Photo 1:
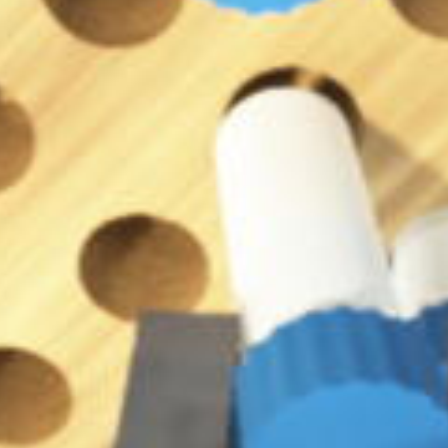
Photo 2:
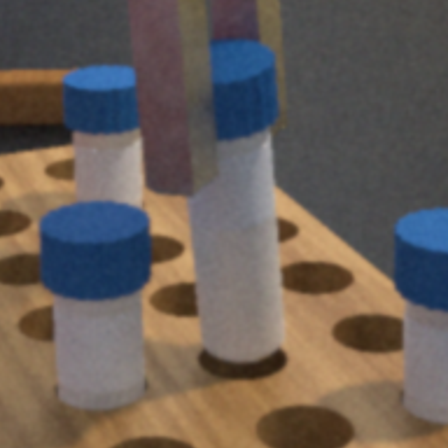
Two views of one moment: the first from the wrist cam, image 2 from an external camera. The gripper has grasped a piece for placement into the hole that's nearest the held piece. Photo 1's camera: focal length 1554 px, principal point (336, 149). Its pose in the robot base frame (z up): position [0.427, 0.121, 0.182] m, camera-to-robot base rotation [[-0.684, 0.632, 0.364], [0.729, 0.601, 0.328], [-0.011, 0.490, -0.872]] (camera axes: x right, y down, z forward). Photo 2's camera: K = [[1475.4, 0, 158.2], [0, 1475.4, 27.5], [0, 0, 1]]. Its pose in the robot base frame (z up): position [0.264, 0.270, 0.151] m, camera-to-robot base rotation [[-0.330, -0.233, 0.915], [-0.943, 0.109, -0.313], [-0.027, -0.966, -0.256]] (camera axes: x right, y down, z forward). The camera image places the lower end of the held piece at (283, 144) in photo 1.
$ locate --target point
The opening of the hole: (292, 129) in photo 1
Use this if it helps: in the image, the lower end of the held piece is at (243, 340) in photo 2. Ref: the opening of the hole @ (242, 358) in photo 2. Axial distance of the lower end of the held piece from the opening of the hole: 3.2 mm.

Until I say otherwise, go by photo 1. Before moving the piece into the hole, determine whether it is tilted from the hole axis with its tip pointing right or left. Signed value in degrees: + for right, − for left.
-8
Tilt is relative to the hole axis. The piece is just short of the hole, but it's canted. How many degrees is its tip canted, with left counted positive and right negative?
+8°
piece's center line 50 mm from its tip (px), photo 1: (341, 419)
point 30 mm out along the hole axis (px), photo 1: (282, 271)
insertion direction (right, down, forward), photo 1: [0.01, -0.49, 0.87]
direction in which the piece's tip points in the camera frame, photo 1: [-0.13, -0.49, 0.86]
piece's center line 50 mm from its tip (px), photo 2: (221, 97)
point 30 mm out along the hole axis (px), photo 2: (240, 207)
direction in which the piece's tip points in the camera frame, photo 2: [0.10, 0.92, 0.37]
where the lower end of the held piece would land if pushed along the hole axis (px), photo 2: (243, 356)
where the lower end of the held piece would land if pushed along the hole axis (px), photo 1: (284, 131)
